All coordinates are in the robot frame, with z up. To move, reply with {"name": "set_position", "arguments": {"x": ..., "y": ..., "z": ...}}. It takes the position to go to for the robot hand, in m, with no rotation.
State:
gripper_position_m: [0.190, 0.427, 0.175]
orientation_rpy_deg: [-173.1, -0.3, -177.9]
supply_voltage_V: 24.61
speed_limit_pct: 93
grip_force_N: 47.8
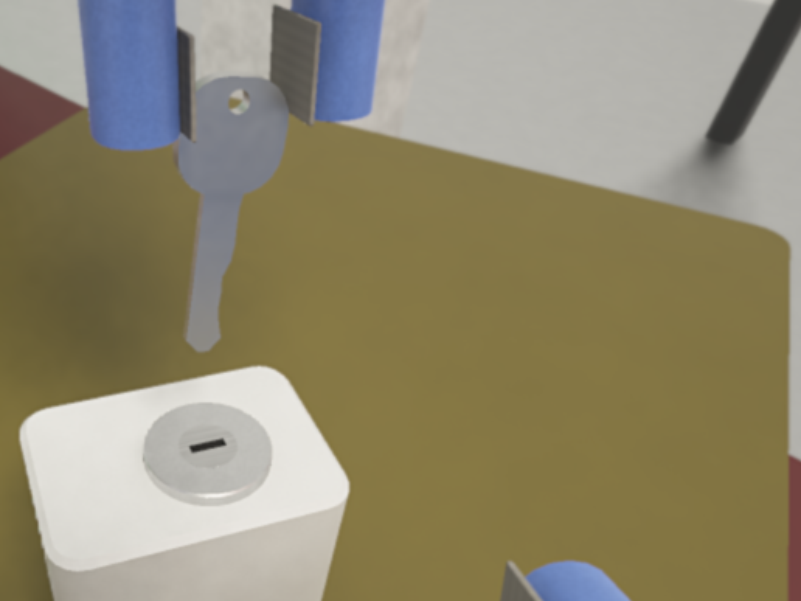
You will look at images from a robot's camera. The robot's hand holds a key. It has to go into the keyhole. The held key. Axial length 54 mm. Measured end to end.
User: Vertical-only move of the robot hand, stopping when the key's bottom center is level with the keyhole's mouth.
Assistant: {"name": "set_position", "arguments": {"x": 0.190, "y": 0.427, "z": 0.146}}
